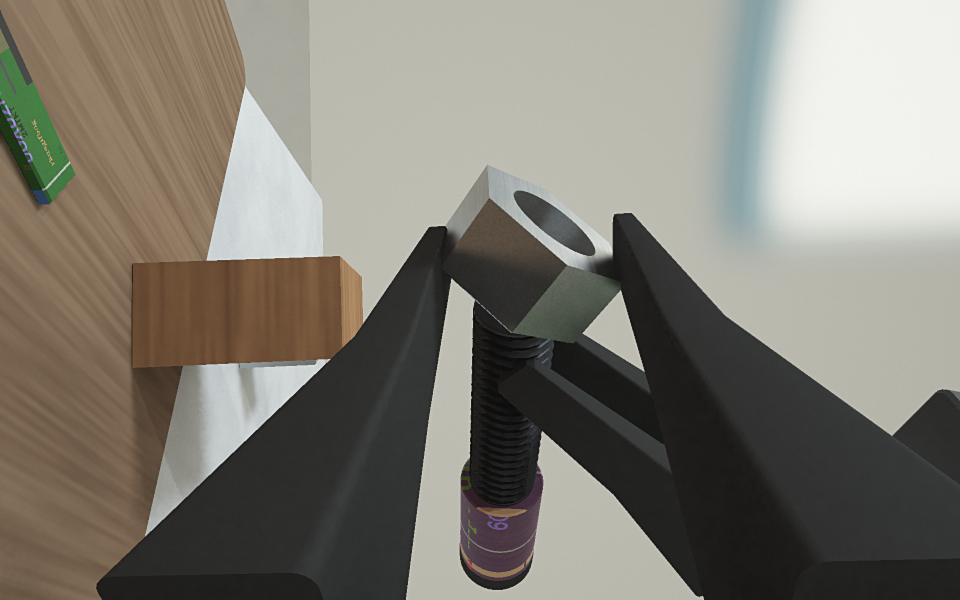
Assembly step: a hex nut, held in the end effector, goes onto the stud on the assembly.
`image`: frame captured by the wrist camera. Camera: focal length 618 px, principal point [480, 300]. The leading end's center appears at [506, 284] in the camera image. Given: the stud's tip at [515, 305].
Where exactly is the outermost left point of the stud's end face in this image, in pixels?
[476, 302]
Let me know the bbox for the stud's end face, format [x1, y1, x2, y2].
[476, 281, 555, 332]
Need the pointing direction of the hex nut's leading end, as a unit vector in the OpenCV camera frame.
[-0.55, 0.72, 0.42]
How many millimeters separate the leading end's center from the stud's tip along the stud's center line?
12.7 mm
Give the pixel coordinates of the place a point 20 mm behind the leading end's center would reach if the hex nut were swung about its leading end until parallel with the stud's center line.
[510, 217]
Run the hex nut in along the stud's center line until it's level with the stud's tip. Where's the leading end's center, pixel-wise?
[504, 322]
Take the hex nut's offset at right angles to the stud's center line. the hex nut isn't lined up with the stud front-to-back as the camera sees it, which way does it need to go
back, away from the camera
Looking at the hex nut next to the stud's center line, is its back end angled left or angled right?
Right
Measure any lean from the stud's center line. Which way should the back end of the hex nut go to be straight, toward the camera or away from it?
Toward the camera, by 12.3°.
